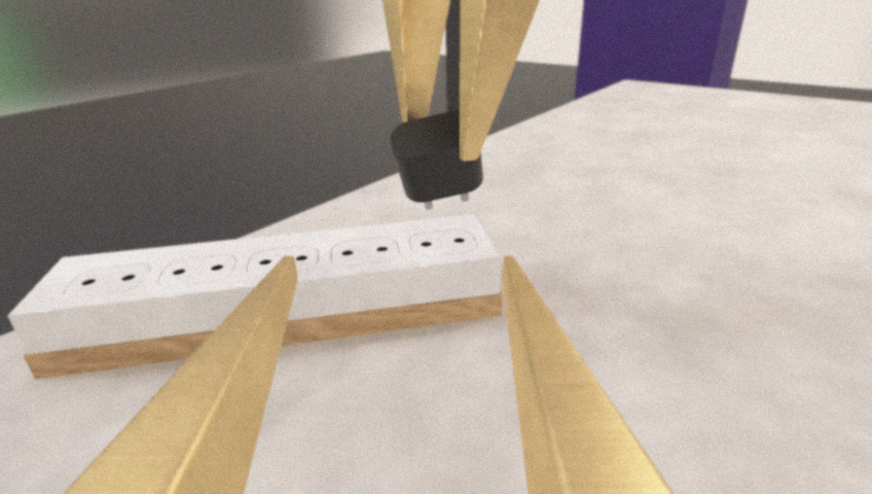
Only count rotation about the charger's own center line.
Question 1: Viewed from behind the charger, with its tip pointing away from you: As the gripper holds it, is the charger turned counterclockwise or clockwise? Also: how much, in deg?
36 deg clockwise
